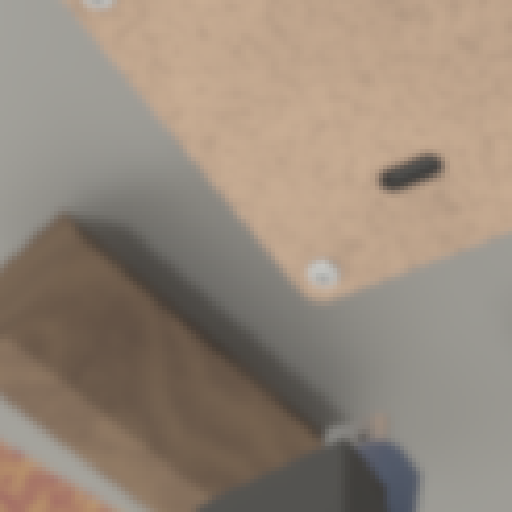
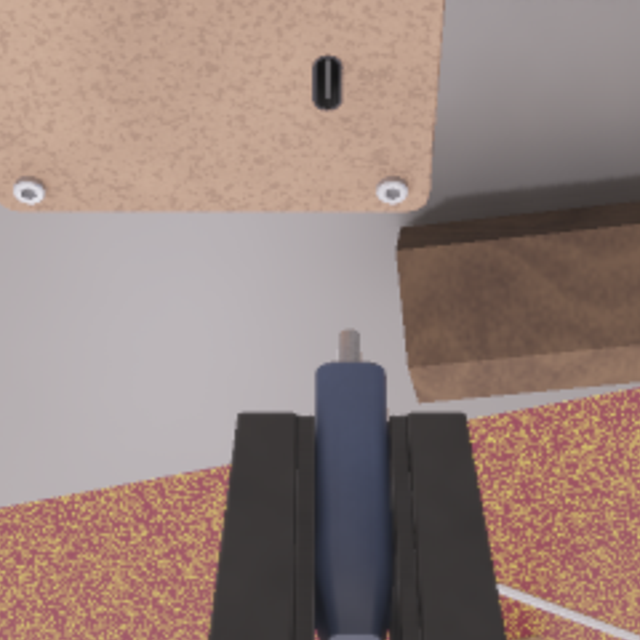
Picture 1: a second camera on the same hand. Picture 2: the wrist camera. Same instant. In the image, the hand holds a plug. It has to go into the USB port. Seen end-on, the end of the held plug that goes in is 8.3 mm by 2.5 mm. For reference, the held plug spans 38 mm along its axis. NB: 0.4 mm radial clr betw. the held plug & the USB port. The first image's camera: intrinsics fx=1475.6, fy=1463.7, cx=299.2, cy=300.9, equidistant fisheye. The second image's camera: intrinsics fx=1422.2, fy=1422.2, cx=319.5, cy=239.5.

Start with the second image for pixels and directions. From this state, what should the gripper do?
Shift the plug 2.2 mm left and 3.2 mm to the near side. Then push it straight in.
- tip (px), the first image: [359, 426]
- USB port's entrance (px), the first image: [410, 173]
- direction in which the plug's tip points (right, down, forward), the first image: [0.15, -0.67, 0.72]
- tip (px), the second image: [348, 350]
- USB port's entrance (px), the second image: [327, 83]
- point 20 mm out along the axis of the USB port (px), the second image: [328, 190]
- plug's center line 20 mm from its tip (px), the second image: [351, 500]
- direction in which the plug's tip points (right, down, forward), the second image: [0.00, -0.74, 0.67]
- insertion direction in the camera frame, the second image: [0.00, -0.74, 0.67]
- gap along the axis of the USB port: 42.5 mm
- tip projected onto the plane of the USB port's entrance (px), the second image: [344, 101]
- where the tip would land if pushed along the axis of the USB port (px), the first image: [399, 193]
